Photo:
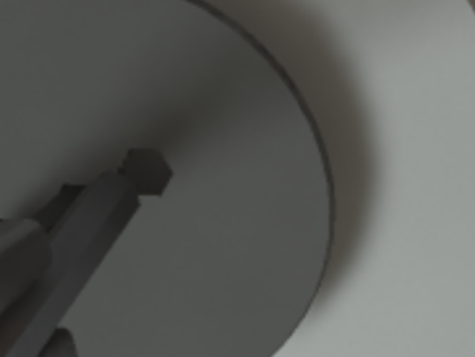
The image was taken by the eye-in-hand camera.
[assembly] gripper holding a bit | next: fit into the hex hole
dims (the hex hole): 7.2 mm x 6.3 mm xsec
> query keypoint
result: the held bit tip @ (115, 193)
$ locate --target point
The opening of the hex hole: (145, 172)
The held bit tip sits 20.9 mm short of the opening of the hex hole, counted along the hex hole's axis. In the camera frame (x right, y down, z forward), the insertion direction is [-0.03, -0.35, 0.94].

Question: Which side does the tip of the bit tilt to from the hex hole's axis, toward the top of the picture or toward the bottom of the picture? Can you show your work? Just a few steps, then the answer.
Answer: Tip at (115, 193)
30 mm back along its center line: (33, 303)
If it were straight, that would be at (29, 280)
The difference has a component of 23.3 px toward the bottom of the picture
At about 9.62 px/mm, that's 23.3 / 9.62 = 2.4 mm
Its back end leans asin(2.4 / 30) = 5° that way, so its tip points toward the top of the picture
Answer: up
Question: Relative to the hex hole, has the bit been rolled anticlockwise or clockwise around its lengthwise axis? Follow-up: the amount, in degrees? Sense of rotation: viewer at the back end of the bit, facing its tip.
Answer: clockwise, 22 deg
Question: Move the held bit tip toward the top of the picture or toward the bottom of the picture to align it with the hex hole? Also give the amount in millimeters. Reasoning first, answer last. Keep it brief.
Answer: Tip at (115, 193), hex hole at (145, 172)
Gap along the axis ≈ 20.9 mm
Pushed straight in, it lands at (160, 147)
Its miss has a component of 24.8 px toward the top of the picture
Scale that way ≈ 7.57 px/mm
Offset = 24.8 / 7.57 = 3.3 mm
Answer: down, 3.3 mm
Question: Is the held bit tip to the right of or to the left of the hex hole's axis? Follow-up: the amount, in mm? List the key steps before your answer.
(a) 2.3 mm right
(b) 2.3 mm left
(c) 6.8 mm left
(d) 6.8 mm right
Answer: Tip at (115, 193), hex hole at (145, 172)
Gap along the axis ≈ 20.9 mm
Pushed straight in, it lands at (160, 147)
Its miss has a component of 17.7 px to the right
Scale that way ≈ 7.85 px/mm
Offset = 17.7 / 7.85 = 2.3 mm
Answer: a
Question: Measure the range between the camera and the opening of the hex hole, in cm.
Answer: 21.5 cm
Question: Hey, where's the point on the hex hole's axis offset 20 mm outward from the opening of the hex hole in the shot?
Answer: (100, 218)
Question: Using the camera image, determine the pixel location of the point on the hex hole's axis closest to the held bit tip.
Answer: (98, 221)
